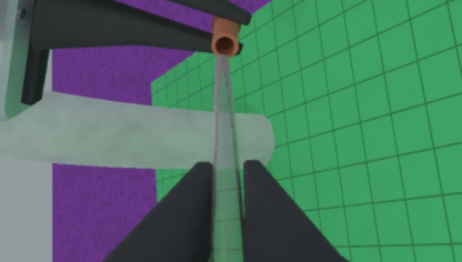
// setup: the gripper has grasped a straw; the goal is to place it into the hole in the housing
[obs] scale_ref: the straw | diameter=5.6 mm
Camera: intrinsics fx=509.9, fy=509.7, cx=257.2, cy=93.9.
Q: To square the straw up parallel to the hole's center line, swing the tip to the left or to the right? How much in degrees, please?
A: Right, 1°
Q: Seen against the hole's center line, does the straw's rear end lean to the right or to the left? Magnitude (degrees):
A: Right, 1°
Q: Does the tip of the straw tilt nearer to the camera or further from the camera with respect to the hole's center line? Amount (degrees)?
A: Further, 5°
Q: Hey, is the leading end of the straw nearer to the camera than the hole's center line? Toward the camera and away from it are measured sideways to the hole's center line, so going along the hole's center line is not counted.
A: No
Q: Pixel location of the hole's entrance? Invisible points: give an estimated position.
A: x=225, y=46
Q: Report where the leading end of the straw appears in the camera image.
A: x=222, y=61
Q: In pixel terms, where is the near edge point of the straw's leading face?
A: x=223, y=54
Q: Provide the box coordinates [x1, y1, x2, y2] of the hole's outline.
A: [215, 36, 234, 55]
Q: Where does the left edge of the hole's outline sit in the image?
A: x=215, y=45
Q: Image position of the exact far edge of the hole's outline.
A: x=224, y=55
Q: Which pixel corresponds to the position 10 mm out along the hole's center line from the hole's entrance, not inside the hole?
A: x=224, y=54
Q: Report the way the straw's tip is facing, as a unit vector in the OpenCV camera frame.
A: [-0.07, -0.30, 0.95]
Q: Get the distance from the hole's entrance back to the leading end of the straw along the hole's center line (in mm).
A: 3.8 mm
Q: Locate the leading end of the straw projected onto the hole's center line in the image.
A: x=224, y=48
